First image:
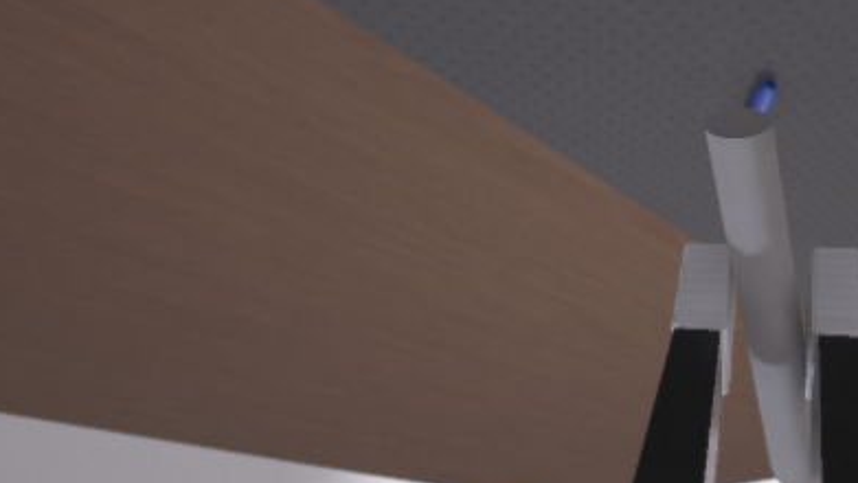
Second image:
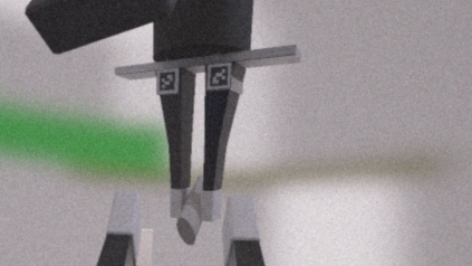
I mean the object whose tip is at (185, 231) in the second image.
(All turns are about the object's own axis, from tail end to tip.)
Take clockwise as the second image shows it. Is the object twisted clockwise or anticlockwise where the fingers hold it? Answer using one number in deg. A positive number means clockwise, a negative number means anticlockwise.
-15.4
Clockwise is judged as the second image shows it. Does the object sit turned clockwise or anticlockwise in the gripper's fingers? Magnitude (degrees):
anticlockwise, 15.4 degrees
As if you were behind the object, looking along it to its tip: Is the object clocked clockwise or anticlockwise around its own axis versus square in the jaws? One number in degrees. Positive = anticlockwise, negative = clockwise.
-15.4
